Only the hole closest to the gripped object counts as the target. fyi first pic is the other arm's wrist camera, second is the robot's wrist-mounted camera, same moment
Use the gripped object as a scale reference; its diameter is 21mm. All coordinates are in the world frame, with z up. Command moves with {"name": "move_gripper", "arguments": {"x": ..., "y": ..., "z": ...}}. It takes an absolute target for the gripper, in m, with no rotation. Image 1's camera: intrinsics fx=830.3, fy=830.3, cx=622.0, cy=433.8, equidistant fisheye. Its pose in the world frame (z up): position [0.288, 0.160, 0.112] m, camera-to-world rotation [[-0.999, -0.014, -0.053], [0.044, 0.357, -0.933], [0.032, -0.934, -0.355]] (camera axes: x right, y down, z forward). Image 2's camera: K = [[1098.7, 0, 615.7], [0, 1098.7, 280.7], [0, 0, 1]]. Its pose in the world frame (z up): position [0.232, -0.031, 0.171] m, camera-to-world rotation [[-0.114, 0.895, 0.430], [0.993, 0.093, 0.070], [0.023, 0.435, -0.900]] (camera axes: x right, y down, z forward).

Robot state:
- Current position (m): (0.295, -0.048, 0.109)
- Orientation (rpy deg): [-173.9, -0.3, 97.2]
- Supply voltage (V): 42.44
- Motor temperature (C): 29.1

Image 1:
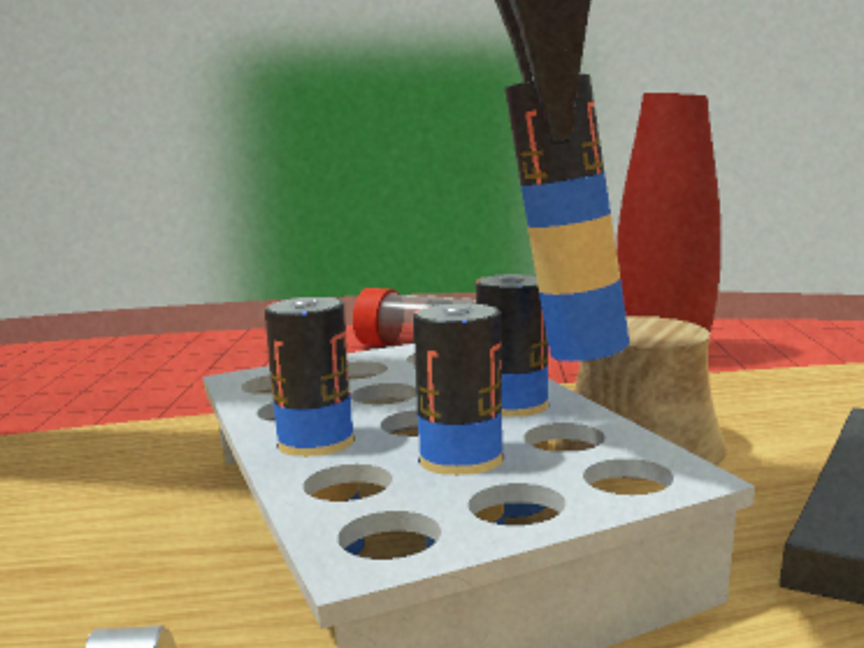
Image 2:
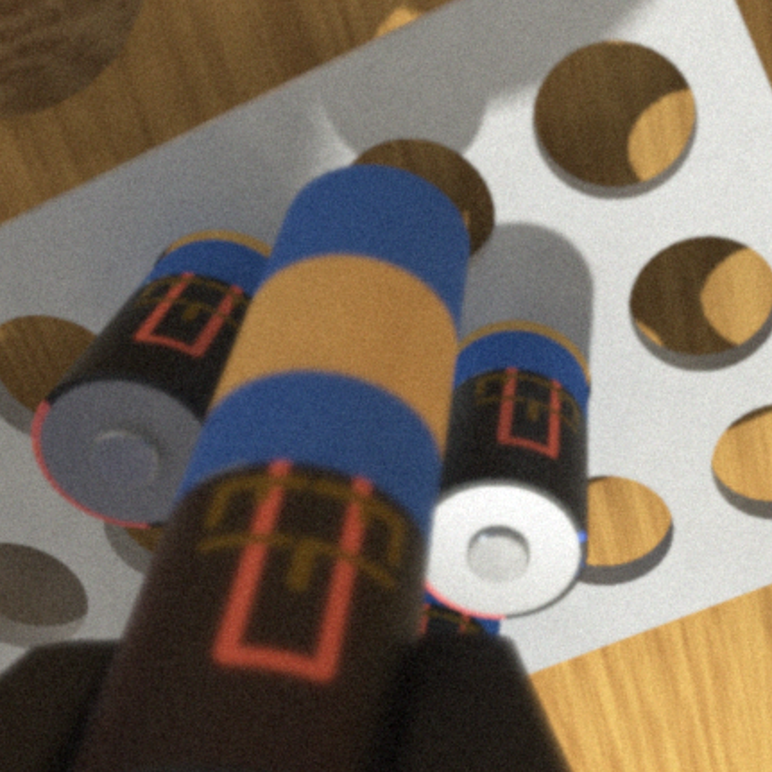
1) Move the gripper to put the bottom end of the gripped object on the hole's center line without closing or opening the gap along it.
{"name": "move_gripper", "arguments": {"x": 0.301, "y": -0.047, "z": 0.109}}
